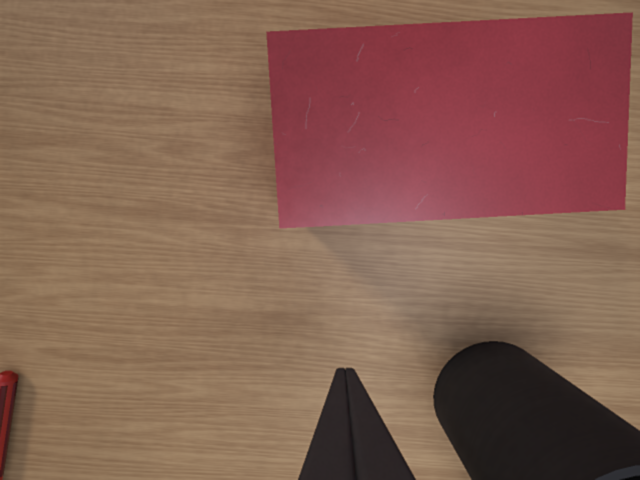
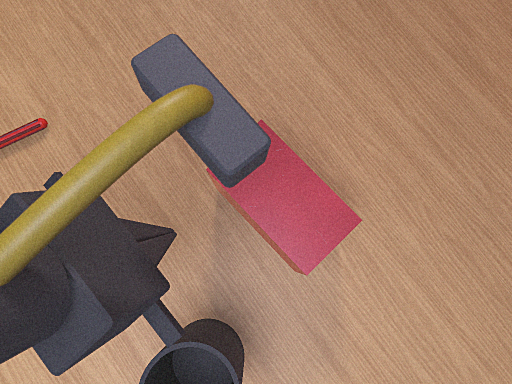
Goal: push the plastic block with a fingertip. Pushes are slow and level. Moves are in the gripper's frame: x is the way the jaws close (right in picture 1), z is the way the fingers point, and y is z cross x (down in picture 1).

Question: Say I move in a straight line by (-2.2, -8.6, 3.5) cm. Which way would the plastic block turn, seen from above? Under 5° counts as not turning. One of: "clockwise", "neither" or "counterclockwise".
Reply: clockwise

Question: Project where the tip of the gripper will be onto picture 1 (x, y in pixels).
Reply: (279, 105)

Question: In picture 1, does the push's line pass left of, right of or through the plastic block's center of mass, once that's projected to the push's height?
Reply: Left of it
